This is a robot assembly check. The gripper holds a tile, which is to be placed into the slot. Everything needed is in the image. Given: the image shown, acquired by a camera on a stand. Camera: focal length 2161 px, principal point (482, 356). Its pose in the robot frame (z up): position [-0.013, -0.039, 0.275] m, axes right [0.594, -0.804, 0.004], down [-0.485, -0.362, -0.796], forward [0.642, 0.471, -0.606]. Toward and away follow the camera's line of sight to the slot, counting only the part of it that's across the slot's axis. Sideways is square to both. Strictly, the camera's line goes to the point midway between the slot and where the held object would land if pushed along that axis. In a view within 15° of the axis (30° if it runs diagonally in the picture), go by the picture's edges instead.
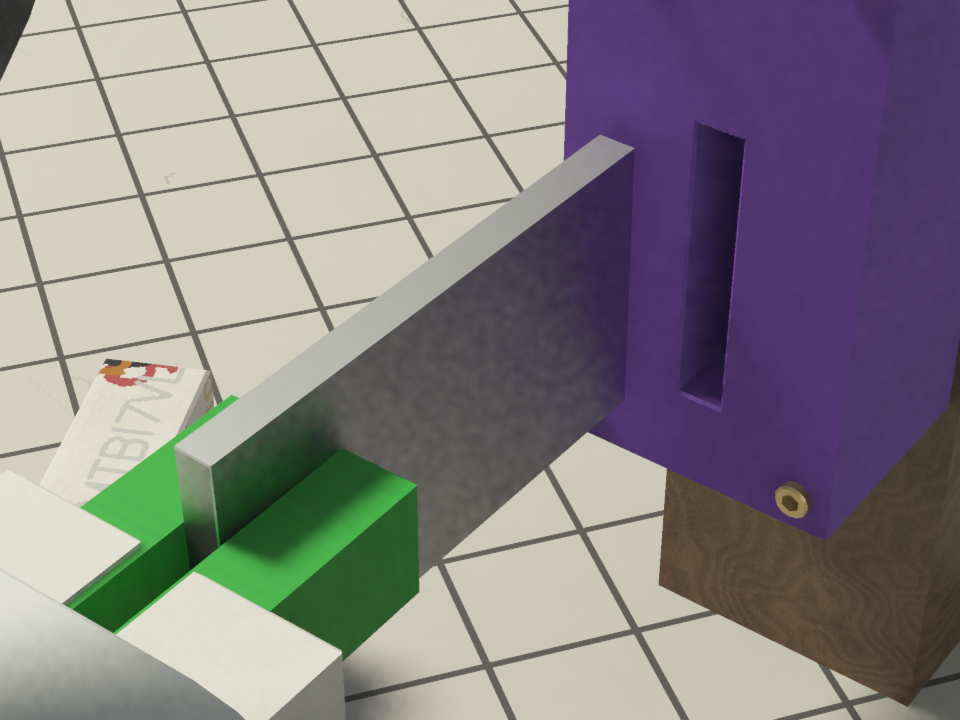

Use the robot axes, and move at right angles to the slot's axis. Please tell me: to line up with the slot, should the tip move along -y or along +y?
-y
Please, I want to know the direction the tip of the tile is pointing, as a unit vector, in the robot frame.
[1.00, -0.03, 0.02]
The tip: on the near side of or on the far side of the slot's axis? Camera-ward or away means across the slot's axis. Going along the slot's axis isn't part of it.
Far side
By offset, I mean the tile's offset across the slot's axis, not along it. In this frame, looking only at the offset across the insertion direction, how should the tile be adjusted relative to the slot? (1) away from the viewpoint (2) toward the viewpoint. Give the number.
2
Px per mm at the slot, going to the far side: 5.2
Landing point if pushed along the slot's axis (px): (625, 262)
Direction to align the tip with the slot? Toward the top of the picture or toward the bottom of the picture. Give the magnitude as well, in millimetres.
Down, 8.7 mm
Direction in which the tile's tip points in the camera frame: [0.62, -0.49, 0.62]
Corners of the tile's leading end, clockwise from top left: (600, 133), (635, 147), (625, 398), (594, 384)
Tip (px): (613, 271)
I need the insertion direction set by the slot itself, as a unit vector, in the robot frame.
[1.00, 0.00, 0.00]
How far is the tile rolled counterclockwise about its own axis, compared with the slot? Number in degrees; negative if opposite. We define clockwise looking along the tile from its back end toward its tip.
0.2
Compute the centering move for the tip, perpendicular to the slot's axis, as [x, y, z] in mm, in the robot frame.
[0.0, -13.6, 3.9]
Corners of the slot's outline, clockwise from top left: (696, 124), (743, 141), (719, 409), (677, 391)
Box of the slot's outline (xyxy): [677, 124, 743, 409]
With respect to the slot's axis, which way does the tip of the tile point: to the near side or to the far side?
Near side
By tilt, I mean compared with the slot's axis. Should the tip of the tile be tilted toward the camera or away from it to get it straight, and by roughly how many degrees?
Away from the camera, 1.9°
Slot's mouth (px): (708, 272)
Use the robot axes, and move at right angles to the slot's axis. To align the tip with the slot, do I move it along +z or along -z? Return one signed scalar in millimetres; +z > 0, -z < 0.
3.9
